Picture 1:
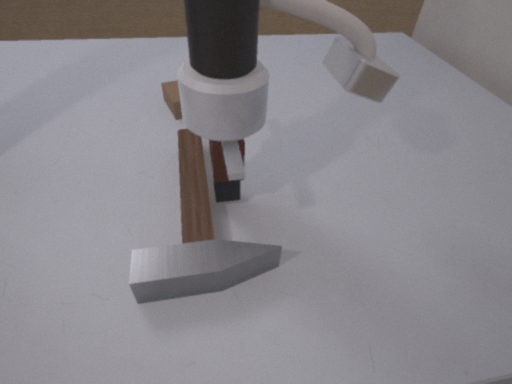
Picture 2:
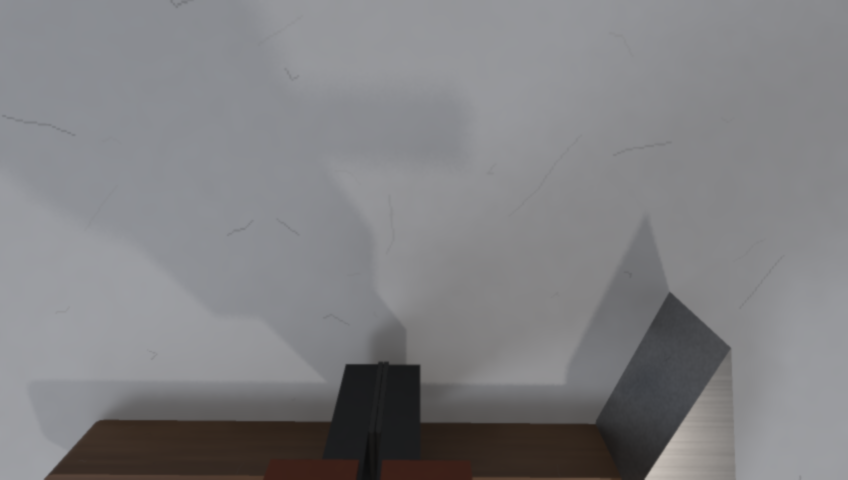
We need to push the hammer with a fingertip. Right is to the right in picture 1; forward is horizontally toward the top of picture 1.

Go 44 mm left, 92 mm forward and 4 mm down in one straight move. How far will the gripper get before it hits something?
About 25 mm
